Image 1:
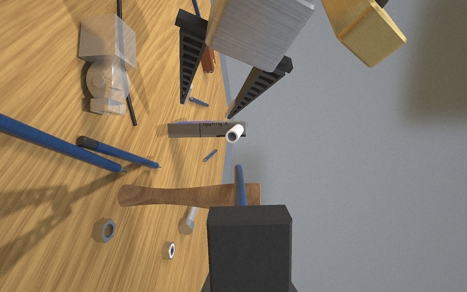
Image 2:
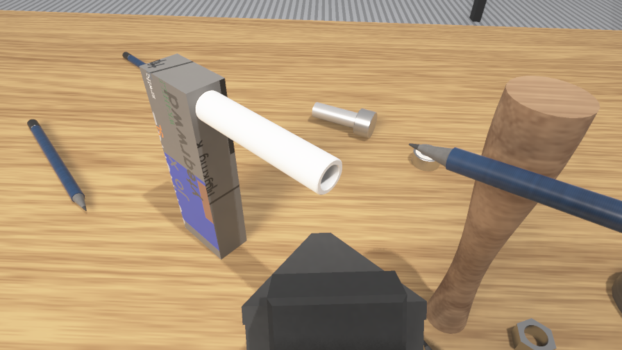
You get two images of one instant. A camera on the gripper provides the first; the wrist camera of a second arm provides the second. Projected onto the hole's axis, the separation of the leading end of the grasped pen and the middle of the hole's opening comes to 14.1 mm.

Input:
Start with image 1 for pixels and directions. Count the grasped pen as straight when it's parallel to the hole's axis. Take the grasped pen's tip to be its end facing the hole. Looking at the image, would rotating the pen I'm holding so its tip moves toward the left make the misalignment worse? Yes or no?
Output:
Yes
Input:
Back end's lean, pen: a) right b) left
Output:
a
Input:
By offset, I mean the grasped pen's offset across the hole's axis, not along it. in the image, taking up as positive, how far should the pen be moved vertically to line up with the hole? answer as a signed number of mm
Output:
+26.1 mm
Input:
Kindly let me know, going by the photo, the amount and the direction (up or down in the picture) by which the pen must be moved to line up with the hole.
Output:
Up, 26.1 mm
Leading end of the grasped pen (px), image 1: (238,164)
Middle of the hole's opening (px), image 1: (231,136)
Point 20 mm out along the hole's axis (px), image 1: (228,139)
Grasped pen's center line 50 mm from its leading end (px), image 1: (239,180)
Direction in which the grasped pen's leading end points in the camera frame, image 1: [0.00, -0.18, 0.98]
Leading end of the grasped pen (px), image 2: (409,144)
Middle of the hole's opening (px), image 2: (330,177)
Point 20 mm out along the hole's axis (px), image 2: (377,205)
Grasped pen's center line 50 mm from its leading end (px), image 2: (567,198)
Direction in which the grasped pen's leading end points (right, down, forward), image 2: [-0.74, -0.35, 0.57]
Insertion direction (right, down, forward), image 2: [-0.74, -0.45, 0.50]
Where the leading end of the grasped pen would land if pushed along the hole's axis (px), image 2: (376,128)
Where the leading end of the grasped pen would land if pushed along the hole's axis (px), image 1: (239,161)
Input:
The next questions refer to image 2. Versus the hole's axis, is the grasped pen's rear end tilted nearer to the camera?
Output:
Yes
